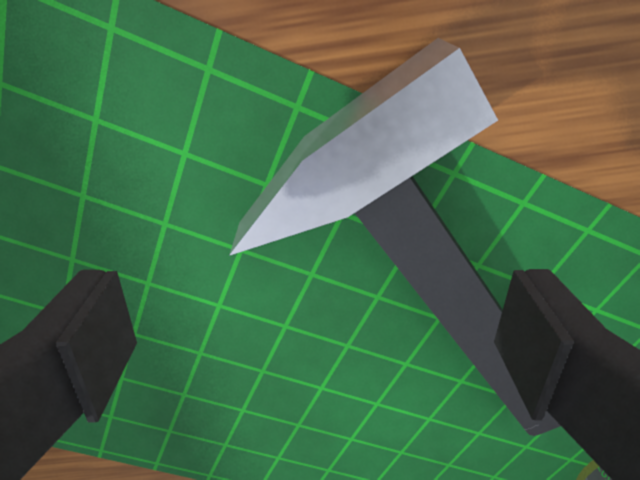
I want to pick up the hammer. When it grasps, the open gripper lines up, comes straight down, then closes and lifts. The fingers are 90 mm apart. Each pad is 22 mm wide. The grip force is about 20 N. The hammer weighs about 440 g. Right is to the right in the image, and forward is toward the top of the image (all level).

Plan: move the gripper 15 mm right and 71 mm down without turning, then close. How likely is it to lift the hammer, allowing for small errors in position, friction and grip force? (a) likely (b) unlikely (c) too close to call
c

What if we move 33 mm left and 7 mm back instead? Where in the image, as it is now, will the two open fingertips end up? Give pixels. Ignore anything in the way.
(1, 331) and (364, 330)

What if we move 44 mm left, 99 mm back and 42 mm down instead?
(112, 424) and (318, 423)
